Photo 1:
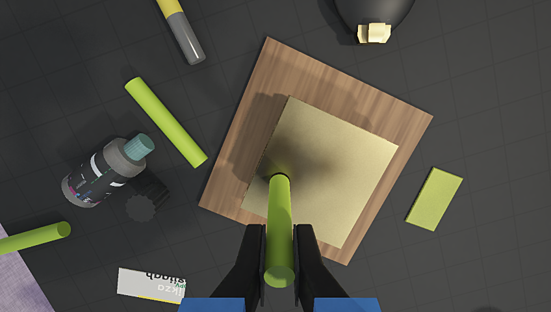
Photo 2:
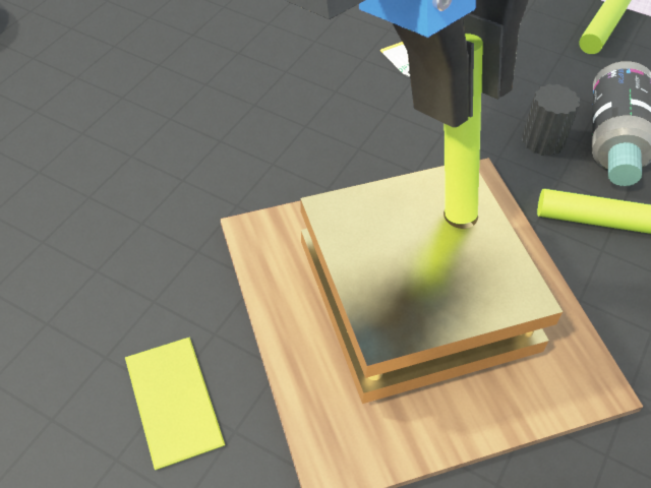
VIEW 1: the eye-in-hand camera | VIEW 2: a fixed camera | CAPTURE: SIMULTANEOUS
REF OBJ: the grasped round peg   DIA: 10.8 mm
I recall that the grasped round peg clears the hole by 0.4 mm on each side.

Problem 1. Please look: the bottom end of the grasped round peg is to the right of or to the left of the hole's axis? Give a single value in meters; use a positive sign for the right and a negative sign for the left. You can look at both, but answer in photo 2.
0.0000
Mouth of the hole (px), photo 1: (279, 182)
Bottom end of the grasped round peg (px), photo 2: (461, 212)
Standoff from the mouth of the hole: 0.0012 m
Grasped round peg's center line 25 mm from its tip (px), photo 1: (279, 210)
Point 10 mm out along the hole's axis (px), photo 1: (279, 188)
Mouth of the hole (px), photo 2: (460, 215)
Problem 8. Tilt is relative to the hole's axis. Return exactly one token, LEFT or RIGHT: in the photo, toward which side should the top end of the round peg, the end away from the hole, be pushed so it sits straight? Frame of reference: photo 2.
RIGHT
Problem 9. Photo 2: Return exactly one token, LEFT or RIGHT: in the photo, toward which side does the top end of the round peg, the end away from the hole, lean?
LEFT
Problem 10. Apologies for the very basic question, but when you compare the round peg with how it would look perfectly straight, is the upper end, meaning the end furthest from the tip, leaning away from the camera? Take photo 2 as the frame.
Yes
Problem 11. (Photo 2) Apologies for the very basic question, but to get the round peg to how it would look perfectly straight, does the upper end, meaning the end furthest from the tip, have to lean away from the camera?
No
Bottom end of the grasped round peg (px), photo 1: (279, 183)
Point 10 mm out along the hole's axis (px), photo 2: (465, 195)
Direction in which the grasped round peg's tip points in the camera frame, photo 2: [0.12, 0.72, 0.68]
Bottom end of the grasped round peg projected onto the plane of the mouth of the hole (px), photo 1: (279, 182)
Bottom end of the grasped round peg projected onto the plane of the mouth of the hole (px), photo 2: (461, 215)
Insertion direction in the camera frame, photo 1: [0.00, -0.25, 0.97]
